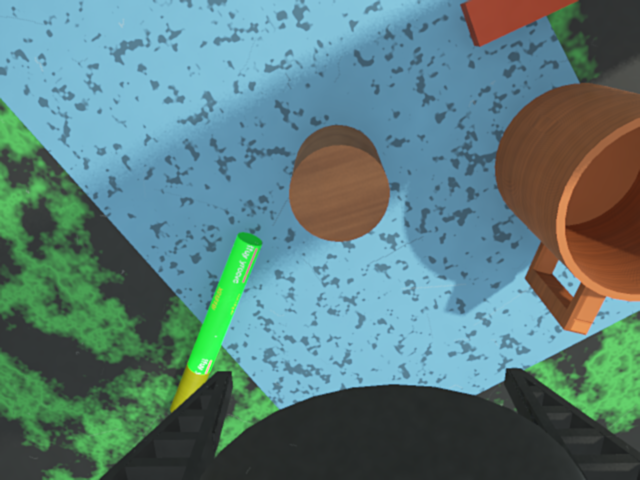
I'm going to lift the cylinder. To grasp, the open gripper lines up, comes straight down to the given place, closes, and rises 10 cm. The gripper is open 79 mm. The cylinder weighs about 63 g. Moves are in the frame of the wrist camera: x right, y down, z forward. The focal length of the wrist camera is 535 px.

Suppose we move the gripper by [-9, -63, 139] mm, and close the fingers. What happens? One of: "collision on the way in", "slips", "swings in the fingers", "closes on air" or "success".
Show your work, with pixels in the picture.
Open fingertips: [257, 199] and [400, 196]
Their height above the table: 25 mm
Way in: clear.
The fingers overlap it by 28 mm from their tips.
Width at the pads: 46 mm
Once gripped, the pads press on it about 15° from head-on.
Weight: about 63 g
Center of mass: [338, 180], 11 mm horizontally from the middle of where it's gripped
The pads can hold that.
Answer: success

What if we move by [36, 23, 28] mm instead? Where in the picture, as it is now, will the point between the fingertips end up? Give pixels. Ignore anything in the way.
[465, 423]

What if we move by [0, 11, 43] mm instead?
[357, 378]

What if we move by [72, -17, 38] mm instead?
[558, 304]

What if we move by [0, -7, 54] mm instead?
[355, 323]

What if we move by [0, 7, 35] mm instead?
[360, 372]

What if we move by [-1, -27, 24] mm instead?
[359, 278]

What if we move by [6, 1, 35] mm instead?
[374, 354]
